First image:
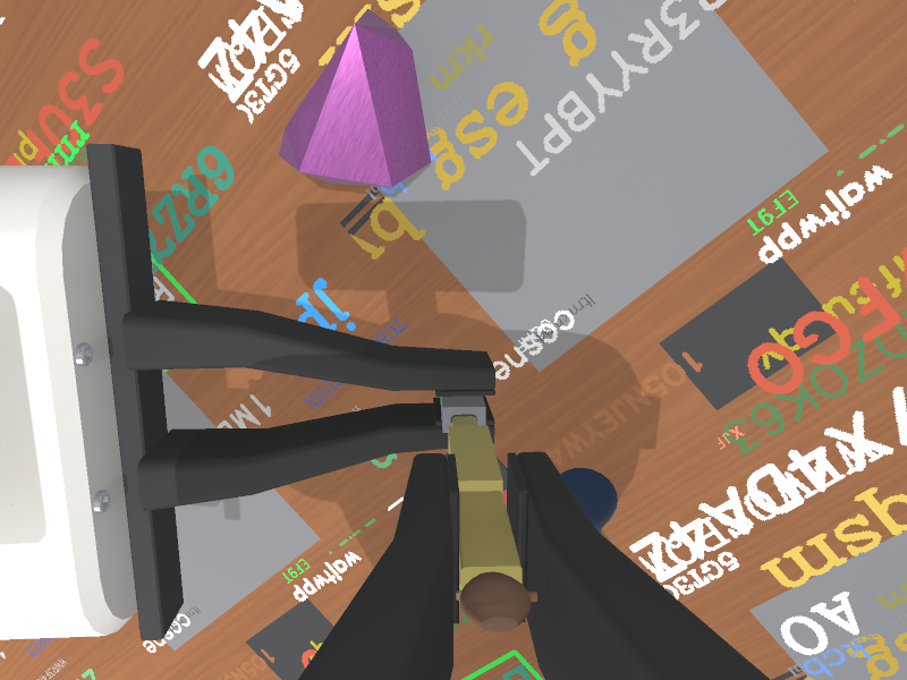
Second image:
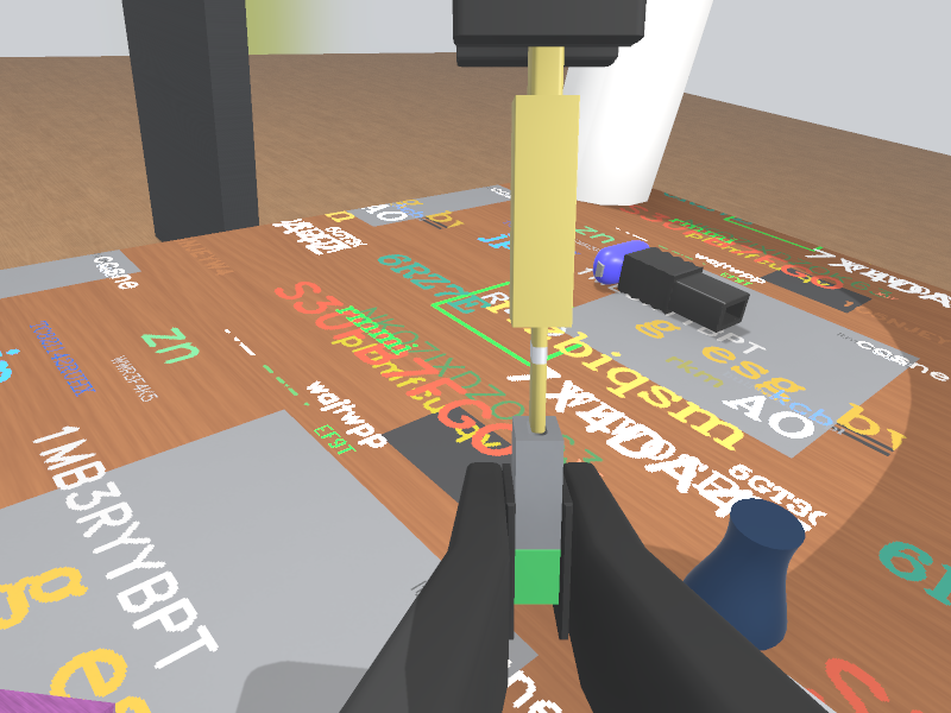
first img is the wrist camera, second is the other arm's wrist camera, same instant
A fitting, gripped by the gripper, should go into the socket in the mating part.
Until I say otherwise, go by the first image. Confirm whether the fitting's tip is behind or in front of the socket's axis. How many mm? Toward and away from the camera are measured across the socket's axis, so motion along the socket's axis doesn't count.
0 mm
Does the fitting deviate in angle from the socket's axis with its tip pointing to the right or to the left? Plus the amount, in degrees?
0 degrees
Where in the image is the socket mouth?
[464, 419]
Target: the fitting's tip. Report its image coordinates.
[464, 420]
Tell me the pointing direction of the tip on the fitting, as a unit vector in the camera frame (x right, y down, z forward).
[-0.04, -0.21, 0.98]
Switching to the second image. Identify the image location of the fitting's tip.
[536, 426]
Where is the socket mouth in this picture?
[536, 427]
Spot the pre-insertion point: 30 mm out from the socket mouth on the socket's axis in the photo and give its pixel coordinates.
[542, 201]
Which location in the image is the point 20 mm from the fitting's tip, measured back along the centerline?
[540, 279]
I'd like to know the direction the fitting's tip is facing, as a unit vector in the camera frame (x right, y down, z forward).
[0.00, 0.97, 0.25]
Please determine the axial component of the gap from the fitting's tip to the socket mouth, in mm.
0 mm
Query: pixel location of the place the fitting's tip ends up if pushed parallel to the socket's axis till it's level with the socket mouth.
[536, 427]
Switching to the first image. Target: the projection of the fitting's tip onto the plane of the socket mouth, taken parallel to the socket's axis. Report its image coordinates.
[464, 419]
